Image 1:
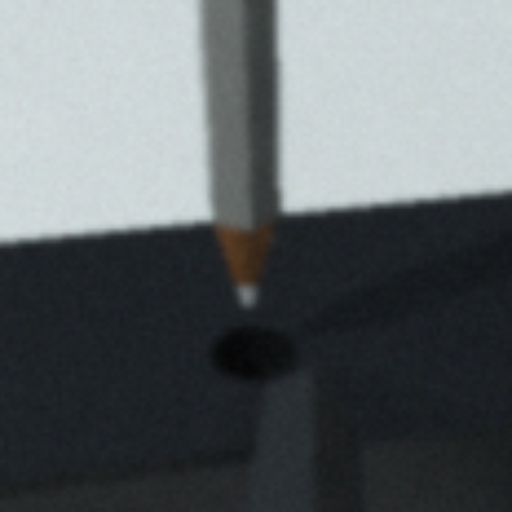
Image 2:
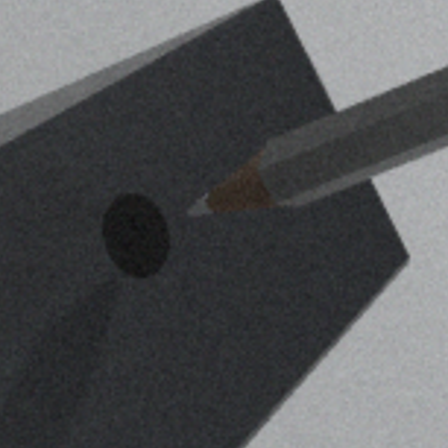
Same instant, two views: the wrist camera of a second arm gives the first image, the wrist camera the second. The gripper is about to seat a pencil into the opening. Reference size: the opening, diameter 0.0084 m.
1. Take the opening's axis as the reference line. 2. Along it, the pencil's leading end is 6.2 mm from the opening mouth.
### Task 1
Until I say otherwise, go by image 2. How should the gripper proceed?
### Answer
It's lined up and straight, so slide it straight in.
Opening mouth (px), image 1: (254, 352)
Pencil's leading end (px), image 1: (248, 303)
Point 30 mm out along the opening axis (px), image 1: (246, 82)
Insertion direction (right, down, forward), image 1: [-0.08, 0.77, 0.63]
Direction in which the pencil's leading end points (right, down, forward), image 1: [-0.08, 0.77, 0.63]
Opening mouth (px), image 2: (137, 235)
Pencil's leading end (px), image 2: (190, 211)
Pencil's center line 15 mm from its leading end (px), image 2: (318, 159)
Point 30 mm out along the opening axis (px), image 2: (393, 131)
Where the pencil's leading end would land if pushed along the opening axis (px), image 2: (139, 232)
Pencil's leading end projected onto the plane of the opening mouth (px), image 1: (249, 353)
